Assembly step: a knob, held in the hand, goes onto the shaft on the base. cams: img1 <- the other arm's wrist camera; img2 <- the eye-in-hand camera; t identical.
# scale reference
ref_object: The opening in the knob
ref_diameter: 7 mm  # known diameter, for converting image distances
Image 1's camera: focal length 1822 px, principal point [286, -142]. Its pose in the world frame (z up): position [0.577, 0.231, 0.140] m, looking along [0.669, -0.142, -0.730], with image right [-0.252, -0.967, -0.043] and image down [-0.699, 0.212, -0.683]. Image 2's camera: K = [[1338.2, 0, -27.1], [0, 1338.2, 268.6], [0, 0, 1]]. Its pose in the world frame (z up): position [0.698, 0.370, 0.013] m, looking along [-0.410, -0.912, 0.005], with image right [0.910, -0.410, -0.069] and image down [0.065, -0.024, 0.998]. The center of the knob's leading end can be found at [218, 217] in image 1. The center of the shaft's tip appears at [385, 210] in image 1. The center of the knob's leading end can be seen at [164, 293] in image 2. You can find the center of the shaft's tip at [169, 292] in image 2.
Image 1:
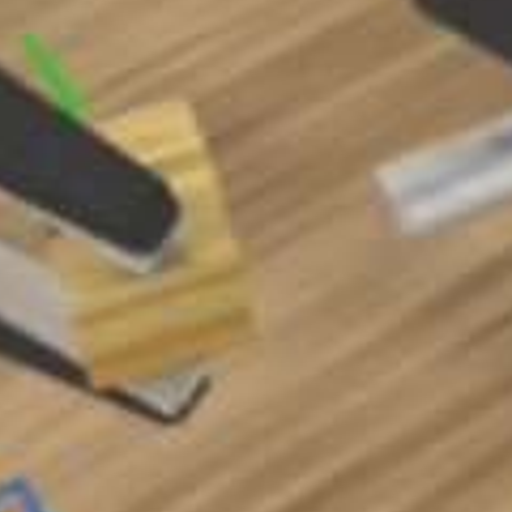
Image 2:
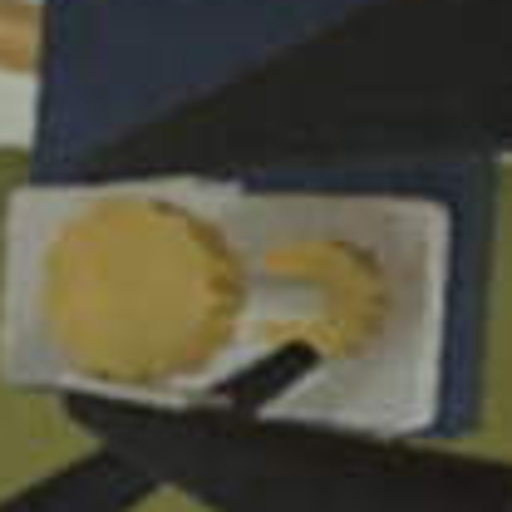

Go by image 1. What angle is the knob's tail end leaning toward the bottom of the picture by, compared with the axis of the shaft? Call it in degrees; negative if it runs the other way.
-4
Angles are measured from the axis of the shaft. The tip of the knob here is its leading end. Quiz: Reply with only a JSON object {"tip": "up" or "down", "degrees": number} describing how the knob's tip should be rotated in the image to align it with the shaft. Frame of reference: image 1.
{"tip": "up", "degrees": 4}
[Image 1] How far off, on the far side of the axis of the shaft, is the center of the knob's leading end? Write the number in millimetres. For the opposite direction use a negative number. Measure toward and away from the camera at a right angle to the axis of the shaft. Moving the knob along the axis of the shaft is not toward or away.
3
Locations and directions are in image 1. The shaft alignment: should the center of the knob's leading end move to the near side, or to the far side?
Near side
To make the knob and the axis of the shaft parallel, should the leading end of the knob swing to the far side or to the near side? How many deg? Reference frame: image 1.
5 degrees to the far side
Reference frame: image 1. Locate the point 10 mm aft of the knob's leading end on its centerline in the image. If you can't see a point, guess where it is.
[97, 255]
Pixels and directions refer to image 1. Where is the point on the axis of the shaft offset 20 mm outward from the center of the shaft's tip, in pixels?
[150, 306]
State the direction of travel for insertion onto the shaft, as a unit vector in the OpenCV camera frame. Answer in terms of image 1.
[0.92, -0.32, 0.25]
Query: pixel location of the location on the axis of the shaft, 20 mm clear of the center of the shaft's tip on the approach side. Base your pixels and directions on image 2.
[93, 289]
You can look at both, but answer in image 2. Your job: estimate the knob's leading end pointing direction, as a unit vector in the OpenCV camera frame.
[0.46, 0.06, 0.89]
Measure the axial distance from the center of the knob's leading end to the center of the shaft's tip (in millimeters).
12
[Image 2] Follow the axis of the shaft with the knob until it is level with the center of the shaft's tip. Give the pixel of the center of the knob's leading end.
[207, 295]
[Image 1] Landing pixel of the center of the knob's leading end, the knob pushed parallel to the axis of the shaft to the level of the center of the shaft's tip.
[358, 162]
